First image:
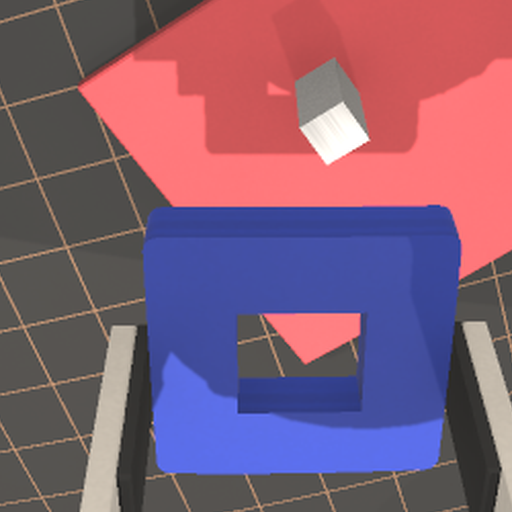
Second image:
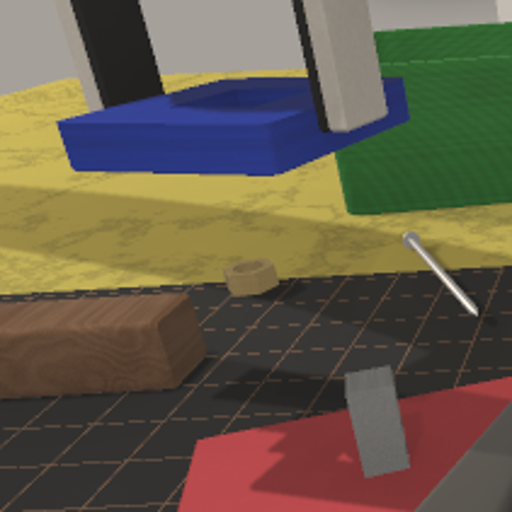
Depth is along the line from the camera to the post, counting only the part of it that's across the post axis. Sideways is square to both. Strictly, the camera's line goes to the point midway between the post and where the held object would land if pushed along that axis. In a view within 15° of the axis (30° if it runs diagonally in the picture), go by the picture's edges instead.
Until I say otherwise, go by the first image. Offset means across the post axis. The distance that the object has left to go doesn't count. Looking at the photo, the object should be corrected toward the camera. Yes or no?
Yes
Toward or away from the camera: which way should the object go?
Toward the camera
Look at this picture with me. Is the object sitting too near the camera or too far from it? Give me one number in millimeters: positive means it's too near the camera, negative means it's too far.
-4 mm
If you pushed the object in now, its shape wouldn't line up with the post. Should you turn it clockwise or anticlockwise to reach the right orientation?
Turn it anticlockwise.
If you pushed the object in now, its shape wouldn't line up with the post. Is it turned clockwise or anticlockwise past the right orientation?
It's turned clockwise past it.
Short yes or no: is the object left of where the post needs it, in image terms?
Yes
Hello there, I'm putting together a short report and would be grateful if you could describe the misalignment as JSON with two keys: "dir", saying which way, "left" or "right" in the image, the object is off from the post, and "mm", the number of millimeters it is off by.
{"dir": "left", "mm": 8}
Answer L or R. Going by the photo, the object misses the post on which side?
L
